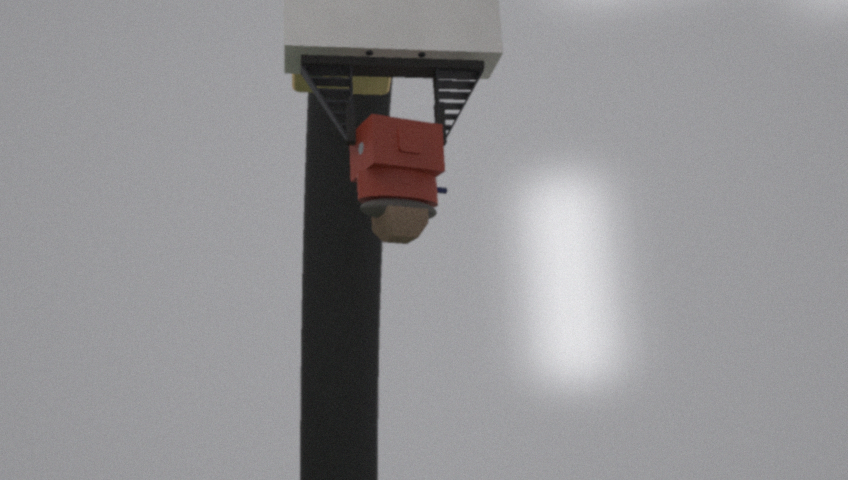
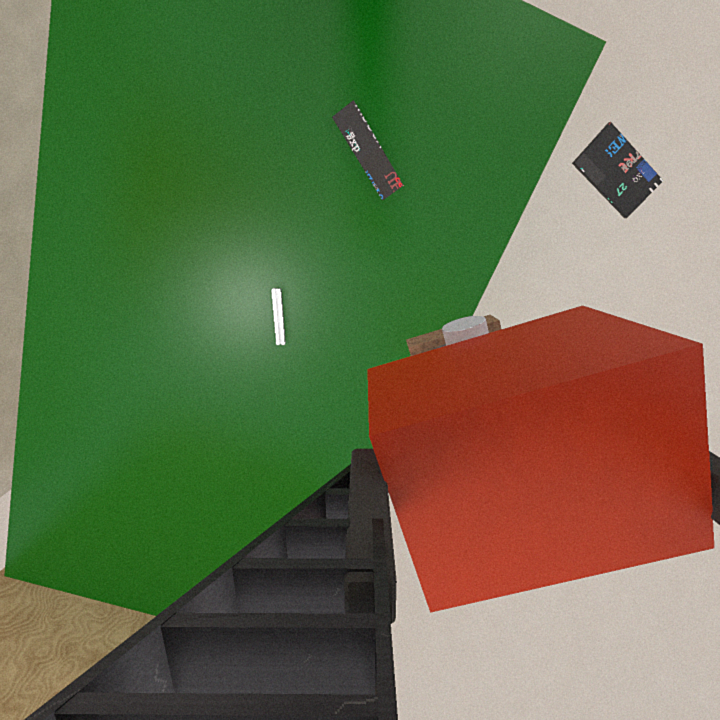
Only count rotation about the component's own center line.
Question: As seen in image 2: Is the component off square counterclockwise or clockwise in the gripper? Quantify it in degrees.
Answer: counterclockwise, 17 deg
